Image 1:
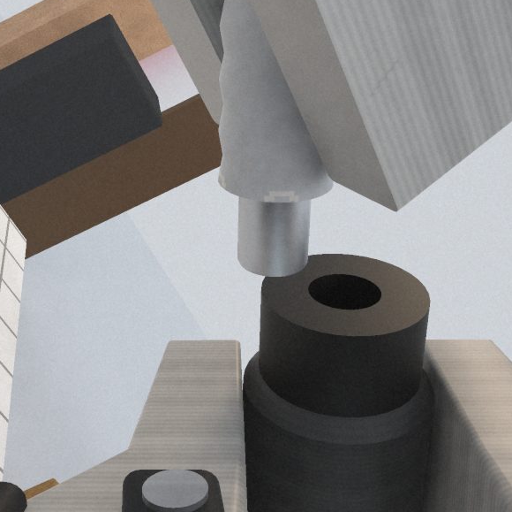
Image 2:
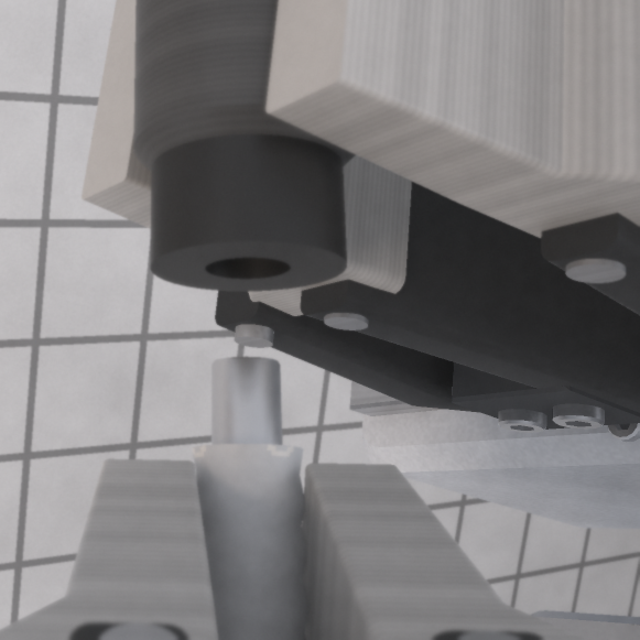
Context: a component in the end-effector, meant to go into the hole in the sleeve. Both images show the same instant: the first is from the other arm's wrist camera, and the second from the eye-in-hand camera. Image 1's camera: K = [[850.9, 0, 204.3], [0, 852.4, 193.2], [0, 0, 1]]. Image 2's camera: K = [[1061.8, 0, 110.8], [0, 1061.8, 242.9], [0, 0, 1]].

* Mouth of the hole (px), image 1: [344, 291]
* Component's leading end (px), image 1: [272, 260]
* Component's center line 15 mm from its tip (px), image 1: [279, 91]
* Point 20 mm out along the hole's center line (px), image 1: [360, 85]
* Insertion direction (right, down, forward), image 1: [0.00, 0.92, 0.39]
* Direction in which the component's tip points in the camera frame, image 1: [0.00, 0.92, 0.39]
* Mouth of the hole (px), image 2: [247, 268]
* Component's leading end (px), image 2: [245, 362]
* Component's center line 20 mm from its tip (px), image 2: [249, 603]
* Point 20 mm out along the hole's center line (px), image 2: [251, 524]
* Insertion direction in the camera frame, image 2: [0.02, -0.96, 0.28]
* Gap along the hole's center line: 6.0 mm
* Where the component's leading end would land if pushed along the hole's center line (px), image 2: [244, 295]
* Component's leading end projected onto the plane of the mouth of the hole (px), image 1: [270, 321]
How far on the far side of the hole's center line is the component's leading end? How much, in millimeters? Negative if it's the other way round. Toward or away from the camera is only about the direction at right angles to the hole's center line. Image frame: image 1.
-6.5
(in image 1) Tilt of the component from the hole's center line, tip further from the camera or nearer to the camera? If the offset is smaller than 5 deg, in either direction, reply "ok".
ok
